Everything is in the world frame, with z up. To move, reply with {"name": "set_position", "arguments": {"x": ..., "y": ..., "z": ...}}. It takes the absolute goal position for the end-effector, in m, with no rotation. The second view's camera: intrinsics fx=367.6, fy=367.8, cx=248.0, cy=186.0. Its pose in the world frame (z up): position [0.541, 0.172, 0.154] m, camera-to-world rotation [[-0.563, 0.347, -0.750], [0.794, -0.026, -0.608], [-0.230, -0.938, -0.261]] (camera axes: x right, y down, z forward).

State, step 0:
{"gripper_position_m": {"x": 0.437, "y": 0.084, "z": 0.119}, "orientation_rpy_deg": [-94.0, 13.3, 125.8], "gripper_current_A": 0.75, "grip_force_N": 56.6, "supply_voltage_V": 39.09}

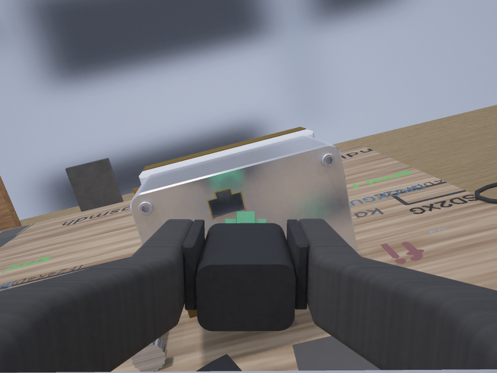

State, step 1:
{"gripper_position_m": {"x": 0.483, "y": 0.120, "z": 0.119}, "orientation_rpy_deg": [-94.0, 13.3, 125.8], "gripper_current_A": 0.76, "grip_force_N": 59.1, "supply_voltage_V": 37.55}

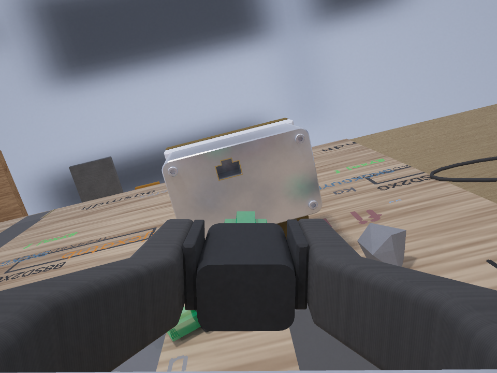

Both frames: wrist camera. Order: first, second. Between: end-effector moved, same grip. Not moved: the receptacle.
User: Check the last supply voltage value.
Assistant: 37.55 V
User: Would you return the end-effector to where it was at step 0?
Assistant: {"name": "set_position", "arguments": {"x": 0.437, "y": 0.084, "z": 0.119}}
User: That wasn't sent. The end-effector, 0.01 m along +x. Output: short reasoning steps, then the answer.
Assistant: Now at {"x": 0.483, "y": 0.120, "z": 0.119}
Move by {"x": 0.010, "y": 0.000, "z": 0.000}
x: 0.483 + 0.010 = 0.493
y: 0.120 + 0.000 = 0.120
z: 0.119 + 0.000 = 0.119
Final answer: {"name": "set_position", "arguments": {"x": 0.493, "y": 0.120, "z": 0.119}}
